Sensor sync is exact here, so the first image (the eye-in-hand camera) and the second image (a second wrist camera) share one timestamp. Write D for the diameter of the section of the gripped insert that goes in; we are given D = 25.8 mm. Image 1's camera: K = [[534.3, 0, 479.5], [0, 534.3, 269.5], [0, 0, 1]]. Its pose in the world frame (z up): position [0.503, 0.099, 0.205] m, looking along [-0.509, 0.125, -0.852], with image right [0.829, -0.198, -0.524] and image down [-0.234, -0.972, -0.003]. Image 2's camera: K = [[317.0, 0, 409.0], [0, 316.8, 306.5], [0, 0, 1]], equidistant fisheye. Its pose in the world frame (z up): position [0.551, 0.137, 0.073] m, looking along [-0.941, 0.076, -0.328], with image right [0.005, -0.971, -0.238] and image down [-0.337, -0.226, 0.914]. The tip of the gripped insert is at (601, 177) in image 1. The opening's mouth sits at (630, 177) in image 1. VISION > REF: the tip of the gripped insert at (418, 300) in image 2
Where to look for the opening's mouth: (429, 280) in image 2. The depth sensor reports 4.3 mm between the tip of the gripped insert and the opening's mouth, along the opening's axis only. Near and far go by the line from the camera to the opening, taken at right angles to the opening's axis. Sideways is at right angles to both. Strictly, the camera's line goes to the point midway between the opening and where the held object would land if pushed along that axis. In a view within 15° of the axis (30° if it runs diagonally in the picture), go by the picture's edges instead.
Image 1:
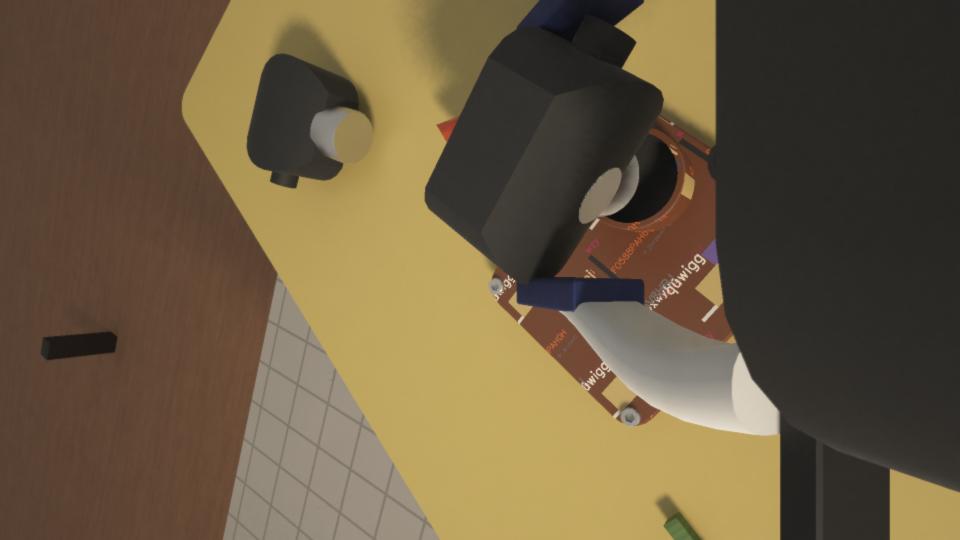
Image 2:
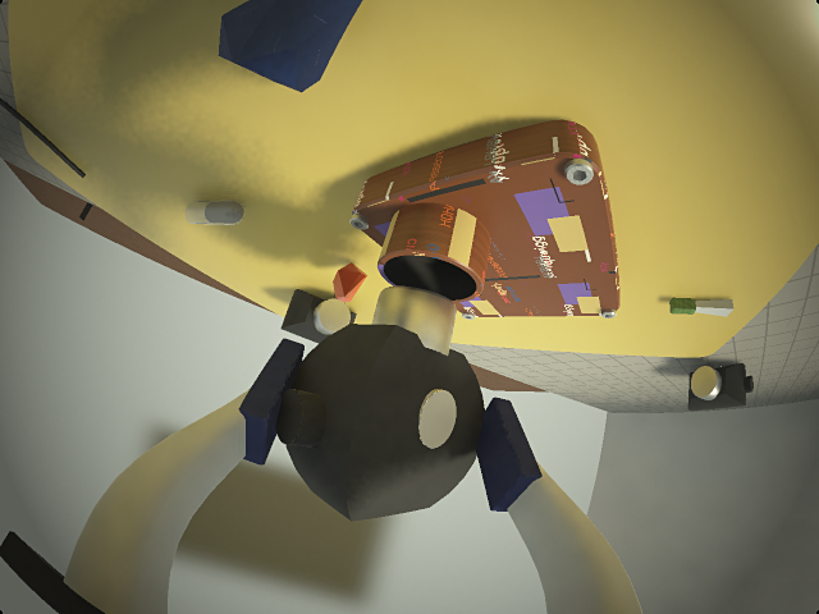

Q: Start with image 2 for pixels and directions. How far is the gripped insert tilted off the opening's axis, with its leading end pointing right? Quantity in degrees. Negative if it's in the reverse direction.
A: -2

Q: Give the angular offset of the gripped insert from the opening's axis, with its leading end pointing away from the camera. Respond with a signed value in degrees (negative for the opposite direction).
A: -4

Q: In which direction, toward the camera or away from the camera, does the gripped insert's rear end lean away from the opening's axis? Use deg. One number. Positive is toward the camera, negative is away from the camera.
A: -4

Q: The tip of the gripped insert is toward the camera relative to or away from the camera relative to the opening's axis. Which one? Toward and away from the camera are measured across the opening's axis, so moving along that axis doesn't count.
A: away

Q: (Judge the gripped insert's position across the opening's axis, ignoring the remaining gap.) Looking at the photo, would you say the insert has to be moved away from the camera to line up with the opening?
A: No

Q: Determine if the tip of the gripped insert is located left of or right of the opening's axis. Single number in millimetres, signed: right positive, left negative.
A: -1.8

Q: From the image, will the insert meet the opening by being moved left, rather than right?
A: No
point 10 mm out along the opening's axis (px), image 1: (621, 172)
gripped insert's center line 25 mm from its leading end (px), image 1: (567, 168)
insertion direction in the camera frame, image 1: [0.52, 0.00, 0.85]
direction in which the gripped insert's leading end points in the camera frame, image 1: [0.57, -0.04, 0.82]
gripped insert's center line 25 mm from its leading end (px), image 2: (401, 376)
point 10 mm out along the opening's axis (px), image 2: (422, 310)
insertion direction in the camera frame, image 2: [0.24, -0.91, 0.33]
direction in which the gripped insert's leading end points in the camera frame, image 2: [0.21, -0.94, 0.26]
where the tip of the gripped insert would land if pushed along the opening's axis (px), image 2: (421, 288)
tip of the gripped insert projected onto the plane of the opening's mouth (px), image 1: (605, 179)
